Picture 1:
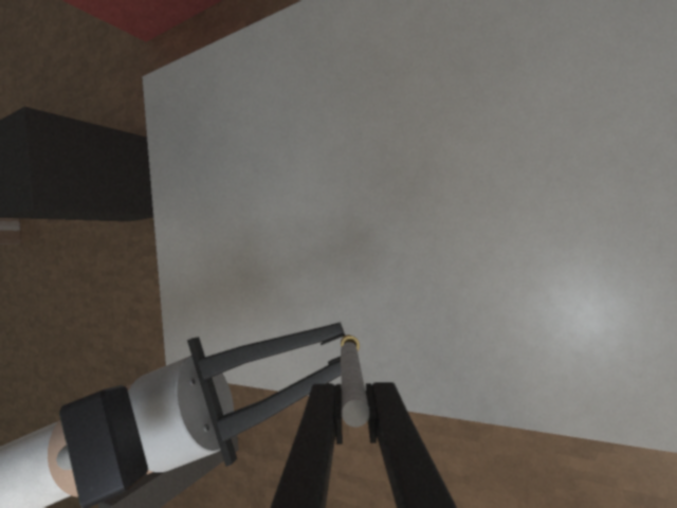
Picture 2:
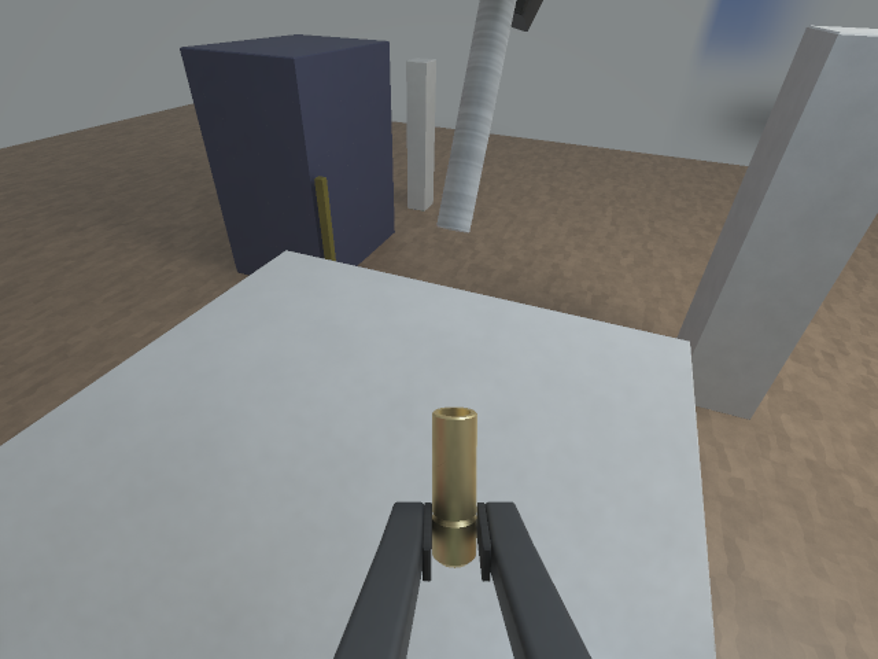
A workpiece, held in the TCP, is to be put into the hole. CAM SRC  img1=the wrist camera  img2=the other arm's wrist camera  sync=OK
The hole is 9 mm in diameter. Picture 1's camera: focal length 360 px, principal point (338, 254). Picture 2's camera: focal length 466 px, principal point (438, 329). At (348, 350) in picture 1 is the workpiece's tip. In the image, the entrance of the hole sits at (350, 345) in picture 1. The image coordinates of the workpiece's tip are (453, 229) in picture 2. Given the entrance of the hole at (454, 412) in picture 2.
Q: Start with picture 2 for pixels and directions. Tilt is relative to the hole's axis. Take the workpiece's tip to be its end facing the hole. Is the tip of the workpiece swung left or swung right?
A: It's swung left.

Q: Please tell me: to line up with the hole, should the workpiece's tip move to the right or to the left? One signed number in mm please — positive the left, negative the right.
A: -0.5

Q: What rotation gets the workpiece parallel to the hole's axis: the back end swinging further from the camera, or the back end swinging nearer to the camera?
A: Further

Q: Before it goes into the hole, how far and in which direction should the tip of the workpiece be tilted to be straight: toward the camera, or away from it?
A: 4.2° toward the camera

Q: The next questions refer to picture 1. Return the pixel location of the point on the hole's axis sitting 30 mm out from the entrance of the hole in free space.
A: (352, 348)

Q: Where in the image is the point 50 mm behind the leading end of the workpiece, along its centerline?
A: (352, 386)

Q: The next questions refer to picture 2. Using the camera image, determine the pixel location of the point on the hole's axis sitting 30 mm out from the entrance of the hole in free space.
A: (454, 303)

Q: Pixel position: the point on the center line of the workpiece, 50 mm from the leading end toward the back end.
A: (493, 25)

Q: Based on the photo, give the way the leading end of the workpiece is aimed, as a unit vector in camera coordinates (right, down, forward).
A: [-0.19, 0.97, 0.16]

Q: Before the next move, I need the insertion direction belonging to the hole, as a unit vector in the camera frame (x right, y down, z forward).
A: [0.00, 1.00, 0.08]

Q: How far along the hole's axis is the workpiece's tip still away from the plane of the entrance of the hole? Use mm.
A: 49.4 mm

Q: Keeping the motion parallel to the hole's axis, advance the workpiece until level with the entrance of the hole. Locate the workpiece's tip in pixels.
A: (452, 414)

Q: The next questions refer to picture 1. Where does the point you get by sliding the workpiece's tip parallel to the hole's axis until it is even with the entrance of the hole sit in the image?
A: (346, 345)
